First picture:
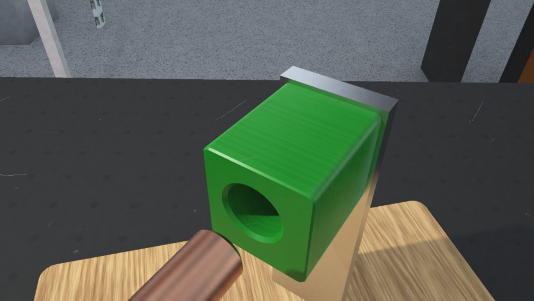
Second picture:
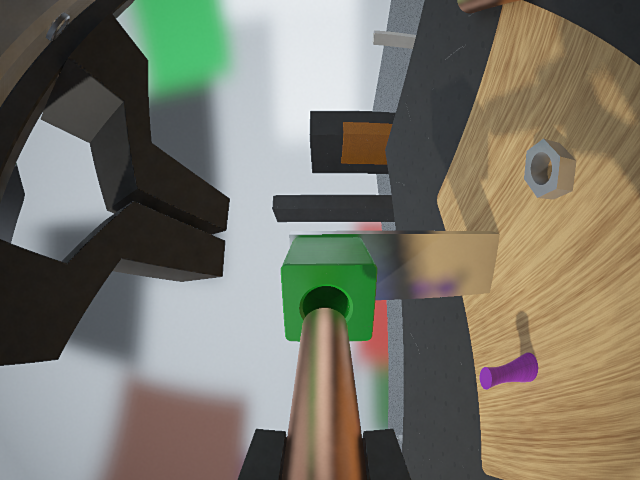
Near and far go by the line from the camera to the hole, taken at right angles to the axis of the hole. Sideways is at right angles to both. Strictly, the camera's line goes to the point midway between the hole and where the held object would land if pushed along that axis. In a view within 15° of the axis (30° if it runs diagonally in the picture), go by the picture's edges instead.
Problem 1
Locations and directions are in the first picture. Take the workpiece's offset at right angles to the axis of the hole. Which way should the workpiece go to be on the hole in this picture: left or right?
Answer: left
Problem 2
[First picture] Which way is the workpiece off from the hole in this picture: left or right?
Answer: right
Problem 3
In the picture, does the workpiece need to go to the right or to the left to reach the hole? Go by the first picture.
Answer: It needs to go to the left.
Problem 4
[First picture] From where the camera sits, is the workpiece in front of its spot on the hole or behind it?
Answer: in front
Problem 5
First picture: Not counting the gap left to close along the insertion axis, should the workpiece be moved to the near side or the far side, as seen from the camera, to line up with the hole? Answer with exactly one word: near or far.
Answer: far
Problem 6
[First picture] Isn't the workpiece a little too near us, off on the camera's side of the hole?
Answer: Yes
